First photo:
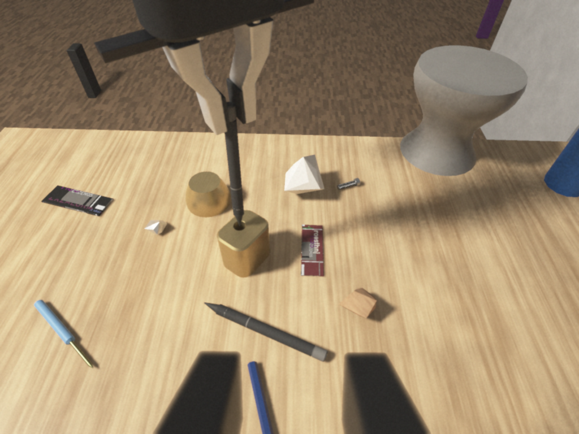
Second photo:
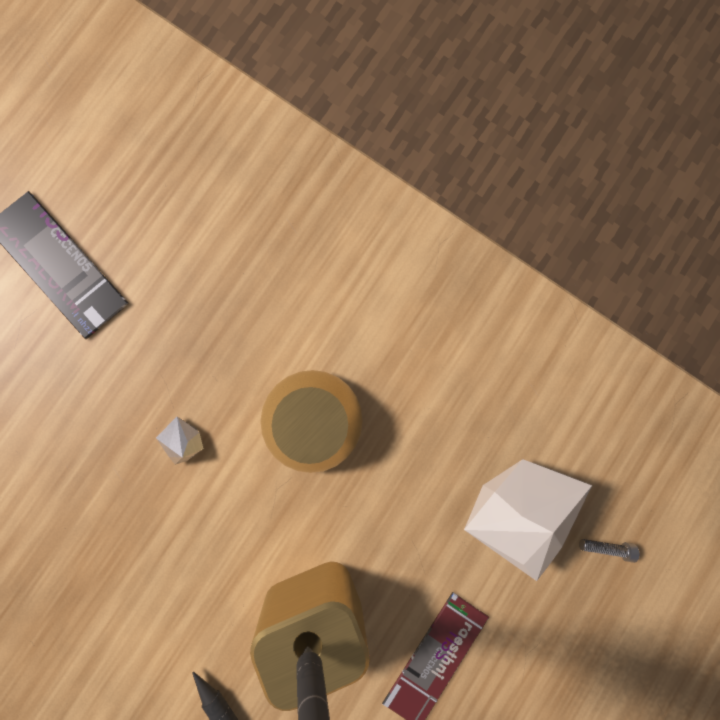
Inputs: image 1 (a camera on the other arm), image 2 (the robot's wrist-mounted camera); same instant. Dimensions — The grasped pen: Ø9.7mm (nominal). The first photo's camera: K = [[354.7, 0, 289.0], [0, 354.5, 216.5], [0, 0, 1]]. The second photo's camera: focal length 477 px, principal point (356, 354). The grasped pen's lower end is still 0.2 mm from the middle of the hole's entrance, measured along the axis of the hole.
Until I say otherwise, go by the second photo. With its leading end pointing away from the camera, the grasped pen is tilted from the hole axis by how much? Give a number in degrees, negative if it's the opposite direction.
6
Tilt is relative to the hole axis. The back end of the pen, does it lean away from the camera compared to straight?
No
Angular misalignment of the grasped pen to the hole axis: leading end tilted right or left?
Left
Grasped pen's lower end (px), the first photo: (239, 225)
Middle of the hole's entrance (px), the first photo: (239, 225)
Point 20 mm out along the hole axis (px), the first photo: (237, 211)
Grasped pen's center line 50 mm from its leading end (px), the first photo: (235, 181)
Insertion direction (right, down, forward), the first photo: [-0.01, 0.65, 0.76]
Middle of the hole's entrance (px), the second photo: (307, 646)
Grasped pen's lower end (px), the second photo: (307, 647)
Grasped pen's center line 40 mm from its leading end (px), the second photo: (312, 703)
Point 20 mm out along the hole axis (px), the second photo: (305, 677)
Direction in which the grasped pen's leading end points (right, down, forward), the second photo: [-0.14, 0.15, 0.98]
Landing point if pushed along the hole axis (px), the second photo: (307, 647)
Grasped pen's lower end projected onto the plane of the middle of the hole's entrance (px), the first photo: (239, 225)
